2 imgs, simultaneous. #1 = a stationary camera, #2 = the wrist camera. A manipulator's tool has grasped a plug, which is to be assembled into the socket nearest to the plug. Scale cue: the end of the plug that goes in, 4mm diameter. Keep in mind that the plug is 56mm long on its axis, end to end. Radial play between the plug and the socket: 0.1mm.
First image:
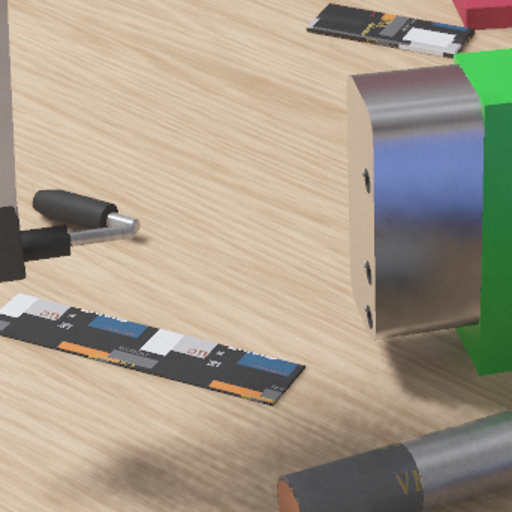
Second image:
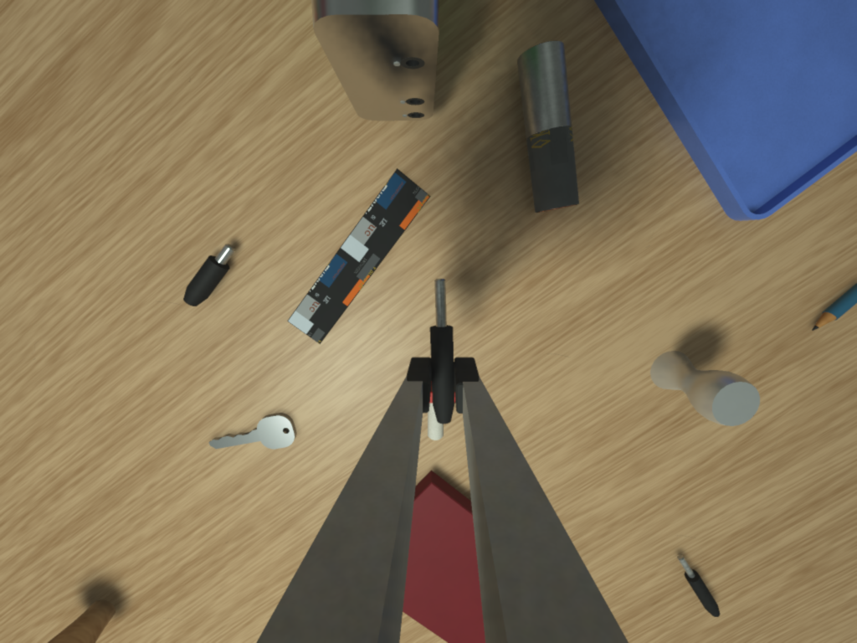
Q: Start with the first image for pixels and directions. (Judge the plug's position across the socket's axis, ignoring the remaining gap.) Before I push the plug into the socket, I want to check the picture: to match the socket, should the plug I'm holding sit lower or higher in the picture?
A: higher
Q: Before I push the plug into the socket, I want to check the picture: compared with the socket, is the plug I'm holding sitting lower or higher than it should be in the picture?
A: lower
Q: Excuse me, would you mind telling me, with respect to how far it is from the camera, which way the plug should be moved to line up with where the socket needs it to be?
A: Farther from the camera
